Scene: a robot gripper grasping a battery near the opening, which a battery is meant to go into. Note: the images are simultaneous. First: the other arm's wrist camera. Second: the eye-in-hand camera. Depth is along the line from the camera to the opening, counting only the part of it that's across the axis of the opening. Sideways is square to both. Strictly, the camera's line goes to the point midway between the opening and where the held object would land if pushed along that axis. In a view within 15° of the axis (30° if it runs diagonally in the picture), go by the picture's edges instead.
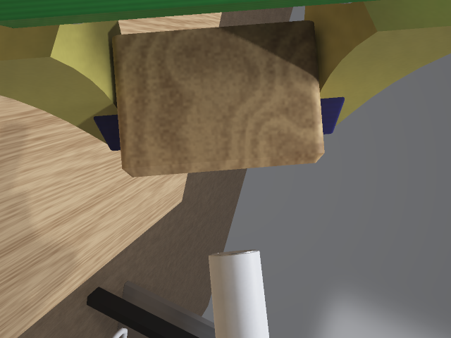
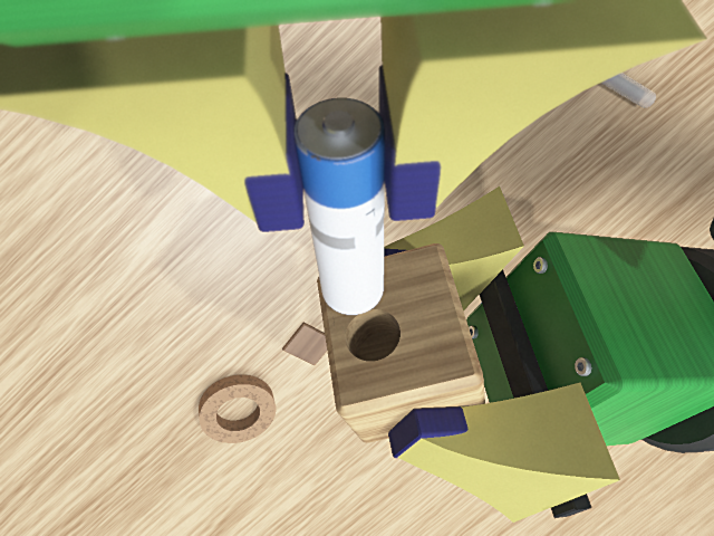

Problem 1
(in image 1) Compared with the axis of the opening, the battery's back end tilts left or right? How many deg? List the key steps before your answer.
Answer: Tip at [233, 252]
20 mm back along its center line: [241, 328]
If it were straight, that would be at [239, 323]
The difference has a component of 1.7 px right
At about 3.65 px/mm, that's 1.7 / 3.65 = 0.5 mm
Its back end leans asin(0.5 / 20) = 1° that way, so its tip points left
So: Right, 1 degree
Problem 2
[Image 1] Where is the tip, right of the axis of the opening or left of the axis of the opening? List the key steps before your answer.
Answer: Tip at [233, 252], opening at [233, 169]
Gap along the axis ≈ 23.1 mm
Pushed straight in, it lands at [227, 169]
Its miss has a component of 6.1 px left
Scale that way ≈ 3.57 px/mm
Offset = 6.1 / 3.57 = 1.7 mm
So: Left
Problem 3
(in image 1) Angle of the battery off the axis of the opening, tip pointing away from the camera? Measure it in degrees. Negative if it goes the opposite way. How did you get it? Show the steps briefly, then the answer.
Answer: Tip at [233, 252]
20 mm back along its center line: [241, 328]
If it were straight, that would be at [239, 323]
The difference has a component of 6.0 px toward the camera
At about 1.65 px/mm, that's 6.0 / 1.65 = 3.6 mm
Its back end leans asin(3.6 / 20) = 10° that way, so its tip points away from the camera
So: 10
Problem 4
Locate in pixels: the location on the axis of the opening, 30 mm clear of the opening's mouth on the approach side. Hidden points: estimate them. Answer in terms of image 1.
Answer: [241, 276]
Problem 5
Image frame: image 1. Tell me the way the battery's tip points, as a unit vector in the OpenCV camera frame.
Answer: [-0.10, -0.98, 0.19]
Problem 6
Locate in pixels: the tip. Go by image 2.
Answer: [352, 287]
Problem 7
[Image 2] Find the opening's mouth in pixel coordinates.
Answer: [372, 334]
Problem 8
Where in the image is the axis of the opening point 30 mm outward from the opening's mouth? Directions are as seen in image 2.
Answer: [346, 279]
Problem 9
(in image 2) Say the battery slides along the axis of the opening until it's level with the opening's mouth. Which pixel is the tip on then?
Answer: [372, 328]
